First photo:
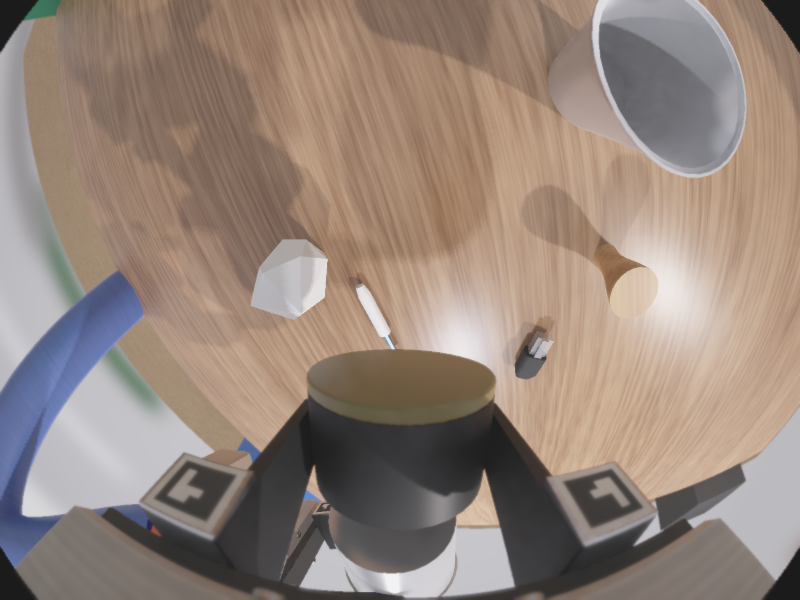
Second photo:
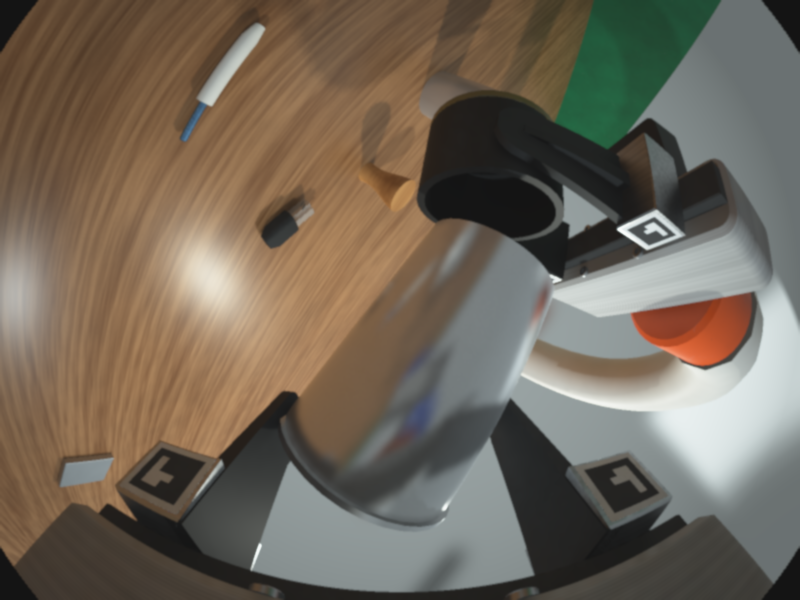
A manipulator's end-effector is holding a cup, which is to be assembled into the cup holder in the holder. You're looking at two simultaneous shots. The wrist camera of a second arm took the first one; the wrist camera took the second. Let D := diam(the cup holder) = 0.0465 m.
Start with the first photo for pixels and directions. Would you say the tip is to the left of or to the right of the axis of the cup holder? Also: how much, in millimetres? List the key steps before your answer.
Tip at [391, 516], cup holder at [399, 471]
Gap along the axis ≈ 19.8 mm
Pushed straight in, it lands at [392, 474]
Its miss has a component of 6.5 px left
Scale that way ≈ 3.18 px/mm
Offset = 6.5 / 3.18 = 2.0 mm
Answer: 2.0 mm left
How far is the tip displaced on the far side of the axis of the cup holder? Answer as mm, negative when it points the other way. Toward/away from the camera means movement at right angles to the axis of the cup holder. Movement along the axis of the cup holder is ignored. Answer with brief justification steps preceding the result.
The first photo: tip at [391, 516], cup holder at [399, 471]
The second photo: tip at [491, 264], cup holder at [489, 211]
Let g be the gap along the axis, d the offset away from the first photo's camera, and s the offset to the right in the first photo
s ≈ -2.0 mm
In the first photo it looks 16.7 mm out along the axis: 0.8 g - 0.6 d - 0.01 s = 16.7
In the second photo it looks 2.1 mm across the axis (right is positive): -0.94 d - 0.35 s = 2.1
Solving: g = 19.7 mm, d = -1.5 mm
Answer: -1.5
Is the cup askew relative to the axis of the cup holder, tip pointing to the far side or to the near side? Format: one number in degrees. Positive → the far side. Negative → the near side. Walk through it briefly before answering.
Tip at [391, 516]
50 mm back along its center line: [398, 551]
If it were straight, that would be at [391, 584]
The difference has a component of 29.1 px to the far side
At about 1.58 px/mm, that's 29.1 / 1.58 = 18.4 mm
Its back end leans asin(18.4 / 50) = 22° that way, so its tip points to the near side
Answer: -22
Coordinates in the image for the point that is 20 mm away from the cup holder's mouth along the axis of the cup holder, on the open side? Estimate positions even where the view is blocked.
[397, 513]
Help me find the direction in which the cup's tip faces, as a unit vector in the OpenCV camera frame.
[-0.04, -0.91, -0.42]
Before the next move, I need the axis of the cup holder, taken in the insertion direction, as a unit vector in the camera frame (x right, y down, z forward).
[0.02, -1.00, -0.06]
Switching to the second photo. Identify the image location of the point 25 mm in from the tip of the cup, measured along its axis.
[452, 330]
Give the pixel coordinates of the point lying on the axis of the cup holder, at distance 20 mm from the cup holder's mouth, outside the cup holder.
[484, 265]
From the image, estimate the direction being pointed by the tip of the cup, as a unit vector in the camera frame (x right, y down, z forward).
[0.54, -0.84, 0.11]
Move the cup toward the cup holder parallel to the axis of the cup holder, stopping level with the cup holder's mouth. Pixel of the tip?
[496, 210]
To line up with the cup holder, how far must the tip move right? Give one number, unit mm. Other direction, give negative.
-2.1
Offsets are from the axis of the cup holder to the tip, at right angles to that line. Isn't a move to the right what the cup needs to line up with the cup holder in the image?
No
